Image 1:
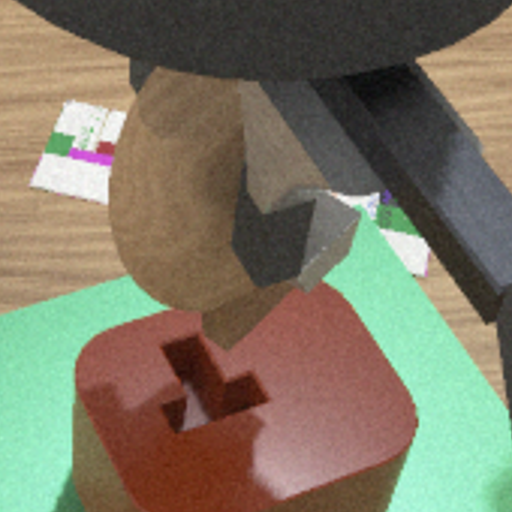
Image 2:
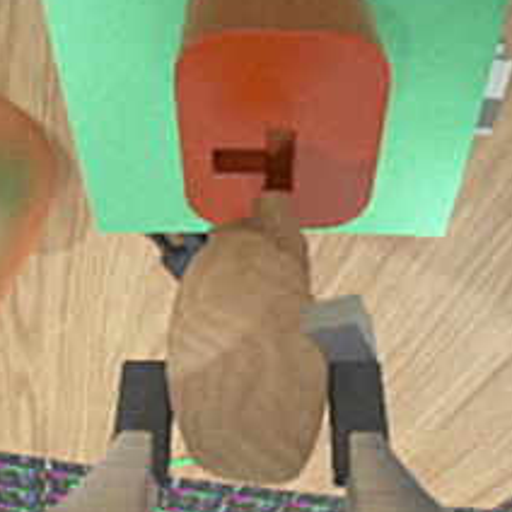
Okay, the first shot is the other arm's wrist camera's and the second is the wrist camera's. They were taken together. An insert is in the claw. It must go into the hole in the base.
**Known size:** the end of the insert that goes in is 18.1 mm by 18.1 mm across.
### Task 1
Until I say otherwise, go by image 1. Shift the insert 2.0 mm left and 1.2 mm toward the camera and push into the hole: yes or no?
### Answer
No. Tilt the insert's back end 7° right and 3° away from the camera, pivoting on its leading end. Twist it 23° clockwise, as seen from its back end. Then make that move, and push it straight in.
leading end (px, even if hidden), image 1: (223, 295)
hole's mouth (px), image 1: (200, 376)
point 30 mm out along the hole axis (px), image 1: (214, 275)
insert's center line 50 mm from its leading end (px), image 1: (212, 92)
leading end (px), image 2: (253, 225)
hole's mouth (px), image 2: (253, 163)
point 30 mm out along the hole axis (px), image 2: (253, 255)
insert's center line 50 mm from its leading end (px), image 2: (248, 455)
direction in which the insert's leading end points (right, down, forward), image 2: [0.03, -0.90, 0.42]
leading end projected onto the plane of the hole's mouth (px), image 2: (253, 155)
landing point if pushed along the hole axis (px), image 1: (211, 372)
